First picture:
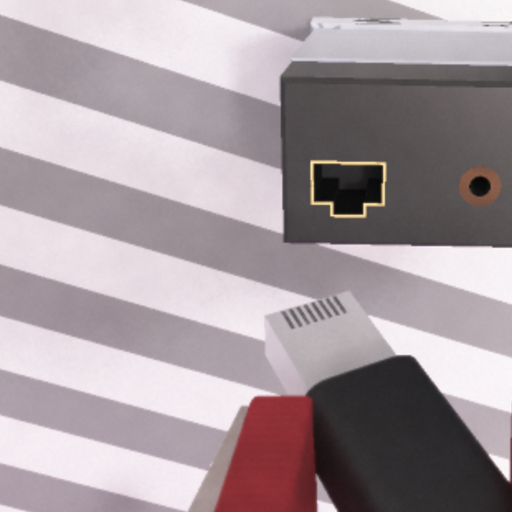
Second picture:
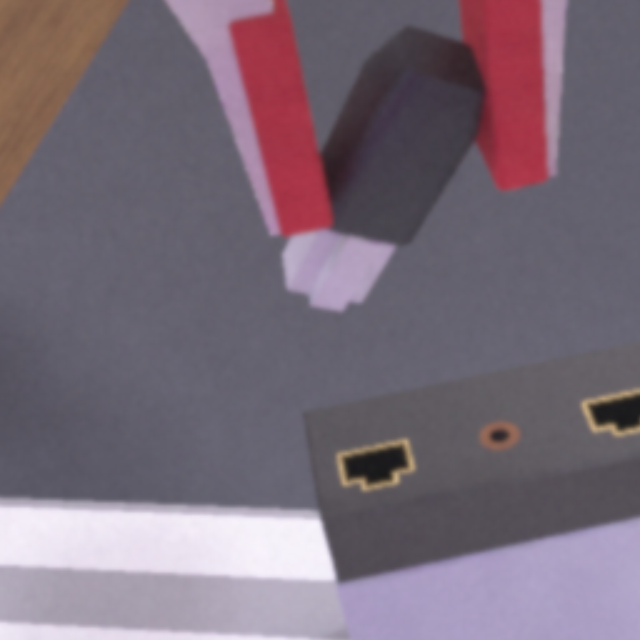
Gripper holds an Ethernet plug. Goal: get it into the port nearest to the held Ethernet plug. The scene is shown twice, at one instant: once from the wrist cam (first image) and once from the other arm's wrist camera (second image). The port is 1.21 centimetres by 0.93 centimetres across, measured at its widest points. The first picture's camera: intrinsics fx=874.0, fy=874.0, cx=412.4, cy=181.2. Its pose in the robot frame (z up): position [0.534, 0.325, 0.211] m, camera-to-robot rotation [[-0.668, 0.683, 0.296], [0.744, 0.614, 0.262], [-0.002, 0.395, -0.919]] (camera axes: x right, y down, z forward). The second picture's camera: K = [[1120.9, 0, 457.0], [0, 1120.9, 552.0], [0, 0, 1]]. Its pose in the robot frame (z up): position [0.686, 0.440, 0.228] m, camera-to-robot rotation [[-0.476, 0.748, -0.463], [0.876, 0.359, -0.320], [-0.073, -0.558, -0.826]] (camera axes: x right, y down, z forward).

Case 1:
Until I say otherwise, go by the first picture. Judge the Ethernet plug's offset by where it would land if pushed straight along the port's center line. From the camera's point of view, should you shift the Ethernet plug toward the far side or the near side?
The near side
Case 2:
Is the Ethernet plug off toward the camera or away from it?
away
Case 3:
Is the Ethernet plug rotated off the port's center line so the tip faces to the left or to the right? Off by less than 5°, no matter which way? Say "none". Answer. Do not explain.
left
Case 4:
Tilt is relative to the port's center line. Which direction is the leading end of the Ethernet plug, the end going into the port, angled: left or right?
left
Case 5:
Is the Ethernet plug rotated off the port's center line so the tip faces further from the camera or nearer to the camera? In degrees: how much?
nearer, 9°
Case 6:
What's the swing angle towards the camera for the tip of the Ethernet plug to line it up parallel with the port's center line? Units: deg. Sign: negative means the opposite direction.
-9
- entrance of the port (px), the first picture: (348, 183)
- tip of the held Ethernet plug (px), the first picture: (306, 321)
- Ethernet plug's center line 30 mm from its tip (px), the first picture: (421, 498)
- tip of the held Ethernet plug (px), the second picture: (321, 280)
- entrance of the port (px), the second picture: (375, 462)
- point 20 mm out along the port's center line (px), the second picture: (357, 378)
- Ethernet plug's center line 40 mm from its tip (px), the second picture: (439, 67)
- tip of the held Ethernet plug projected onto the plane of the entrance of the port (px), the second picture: (367, 484)
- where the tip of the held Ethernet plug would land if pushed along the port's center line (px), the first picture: (335, 210)
